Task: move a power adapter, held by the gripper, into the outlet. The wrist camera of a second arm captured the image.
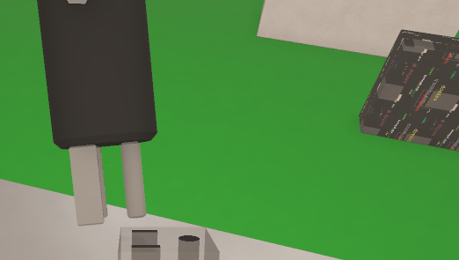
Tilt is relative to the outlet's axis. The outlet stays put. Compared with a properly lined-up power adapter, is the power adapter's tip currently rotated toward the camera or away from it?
The tip is rotated 7° toward the camera.
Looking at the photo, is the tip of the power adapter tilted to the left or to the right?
To the right.
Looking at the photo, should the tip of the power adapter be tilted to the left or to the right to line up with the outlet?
To the left.
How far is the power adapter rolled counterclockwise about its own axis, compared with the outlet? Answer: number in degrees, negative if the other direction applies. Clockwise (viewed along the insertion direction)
0
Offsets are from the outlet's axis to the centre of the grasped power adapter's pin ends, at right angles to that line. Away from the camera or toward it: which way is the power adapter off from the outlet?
away
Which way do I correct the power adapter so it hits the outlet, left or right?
right
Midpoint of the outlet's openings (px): (165, 238)
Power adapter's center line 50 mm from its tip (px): (92, 13)
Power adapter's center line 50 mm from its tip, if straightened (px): (111, 4)
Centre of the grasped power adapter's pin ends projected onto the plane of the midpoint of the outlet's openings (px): (114, 236)
